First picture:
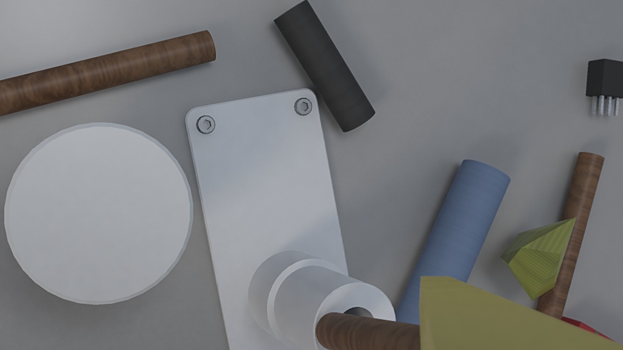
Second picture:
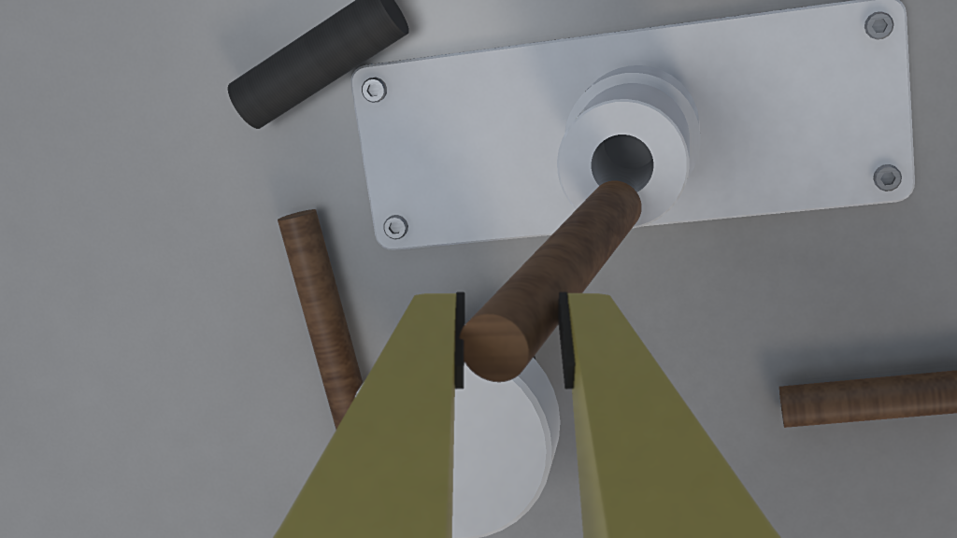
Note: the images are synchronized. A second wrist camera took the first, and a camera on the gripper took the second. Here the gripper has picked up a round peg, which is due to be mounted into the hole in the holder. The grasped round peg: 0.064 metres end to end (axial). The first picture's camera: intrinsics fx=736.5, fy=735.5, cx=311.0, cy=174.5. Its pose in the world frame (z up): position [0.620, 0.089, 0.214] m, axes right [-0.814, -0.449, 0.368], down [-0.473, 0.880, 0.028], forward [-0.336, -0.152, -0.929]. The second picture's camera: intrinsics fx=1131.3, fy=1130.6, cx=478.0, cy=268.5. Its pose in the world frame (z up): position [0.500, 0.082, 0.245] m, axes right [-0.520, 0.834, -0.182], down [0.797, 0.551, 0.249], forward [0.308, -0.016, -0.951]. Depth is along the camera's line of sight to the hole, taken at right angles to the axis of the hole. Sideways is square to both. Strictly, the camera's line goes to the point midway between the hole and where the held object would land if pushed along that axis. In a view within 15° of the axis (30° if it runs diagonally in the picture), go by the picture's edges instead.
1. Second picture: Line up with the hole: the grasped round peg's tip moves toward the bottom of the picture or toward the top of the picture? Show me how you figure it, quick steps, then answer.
Leading end at (615, 206), hole at (622, 165)
Gap along the axis ≈ 1.9 mm
Pushed straight in, it lands at (616, 203)
Its miss has a component of 38.7 px toward the bottom of the picture
Scale that way ≈ 5.71 px/mm
Offset = 38.7 / 5.71 = 6.8 mm
So: up
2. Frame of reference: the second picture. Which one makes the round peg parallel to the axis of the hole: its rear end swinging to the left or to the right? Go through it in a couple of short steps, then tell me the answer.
Leading end at (615, 206)
50 mm back along its center line: (527, 308)
If it were straight, that would be at (590, 281)
The difference has a component of 62.6 px to the left
At about 7.58 px/mm, that's 62.6 / 7.58 = 8.3 mm
Its rear end leans asin(8.3 / 50) = 10° that way, so its leading end points to the right
So: right
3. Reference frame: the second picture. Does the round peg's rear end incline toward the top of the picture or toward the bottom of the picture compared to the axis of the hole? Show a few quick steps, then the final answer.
Leading end at (615, 206)
50 mm back along its center line: (527, 308)
If it were straight, that would be at (590, 281)
The difference has a component of 32.0 px toward the bottom of the picture
At about 7.31 px/mm, that's 32.0 / 7.31 = 4.4 mm
Its rear end leans asin(4.4 / 50) = 5° that way, so its leading end points toward the top of the picture
So: down
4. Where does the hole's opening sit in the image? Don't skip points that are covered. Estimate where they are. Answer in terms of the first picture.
(356, 328)
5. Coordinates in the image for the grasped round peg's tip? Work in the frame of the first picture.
(333, 331)
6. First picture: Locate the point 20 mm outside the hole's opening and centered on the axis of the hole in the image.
(394, 348)
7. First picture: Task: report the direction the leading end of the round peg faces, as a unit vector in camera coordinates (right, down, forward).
[-0.27, 0.13, 0.95]
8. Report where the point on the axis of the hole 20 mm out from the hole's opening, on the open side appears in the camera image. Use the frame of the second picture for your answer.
(614, 186)
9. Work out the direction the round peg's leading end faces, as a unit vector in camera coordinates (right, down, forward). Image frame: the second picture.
[0.34, -0.32, 0.88]
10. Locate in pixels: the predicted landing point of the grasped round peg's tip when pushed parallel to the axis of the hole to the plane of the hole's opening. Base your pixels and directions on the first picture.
(330, 329)
